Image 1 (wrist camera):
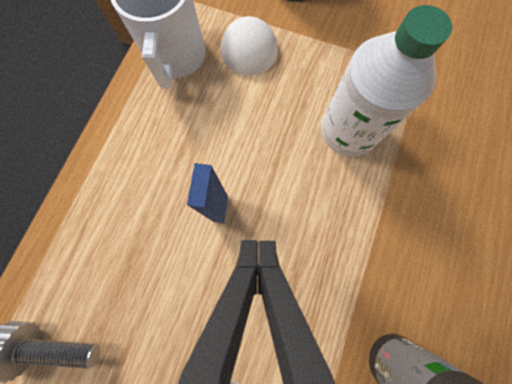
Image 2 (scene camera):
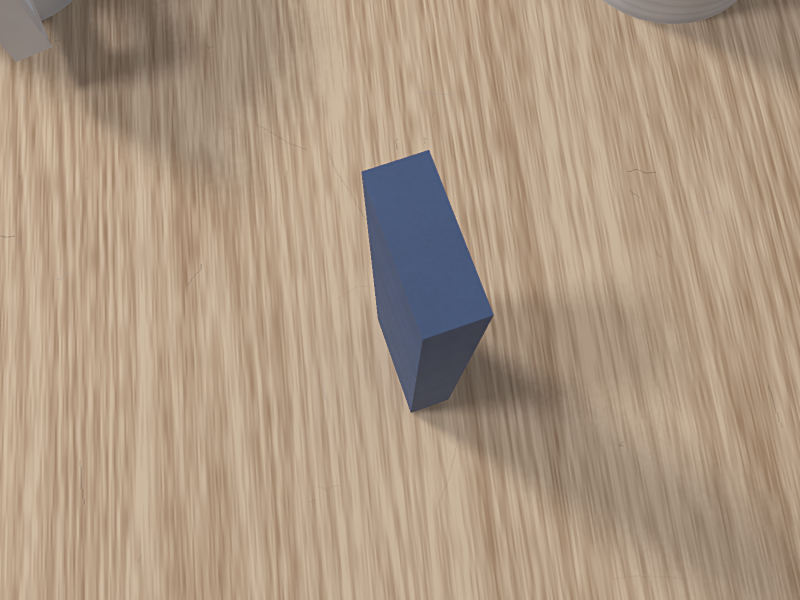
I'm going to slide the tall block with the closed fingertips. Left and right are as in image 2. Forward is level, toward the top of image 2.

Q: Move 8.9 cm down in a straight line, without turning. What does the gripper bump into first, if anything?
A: Nothing
